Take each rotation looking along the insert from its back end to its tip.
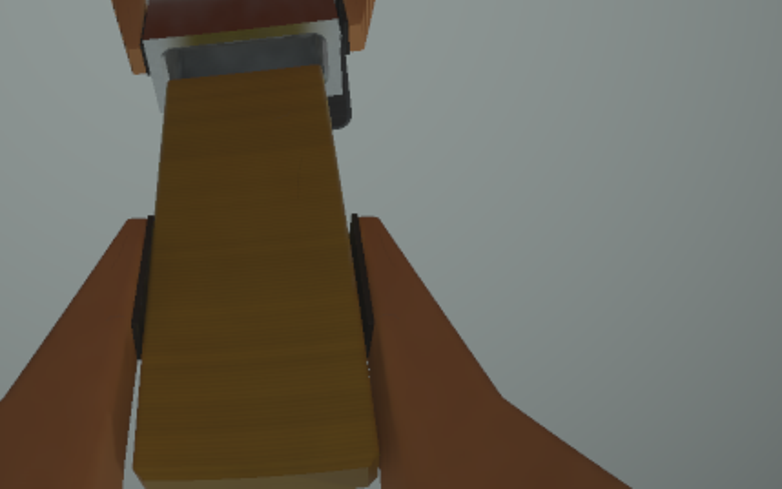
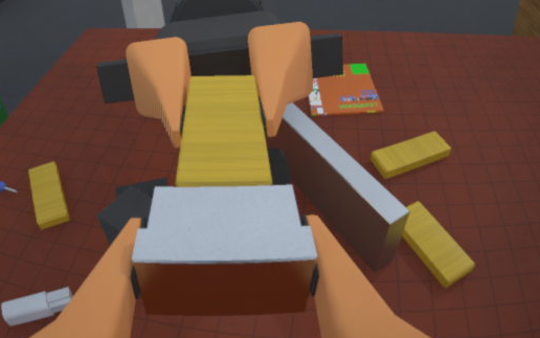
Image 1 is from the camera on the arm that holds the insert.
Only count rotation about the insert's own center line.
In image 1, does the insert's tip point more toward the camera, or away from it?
Away

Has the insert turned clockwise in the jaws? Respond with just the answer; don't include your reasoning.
No
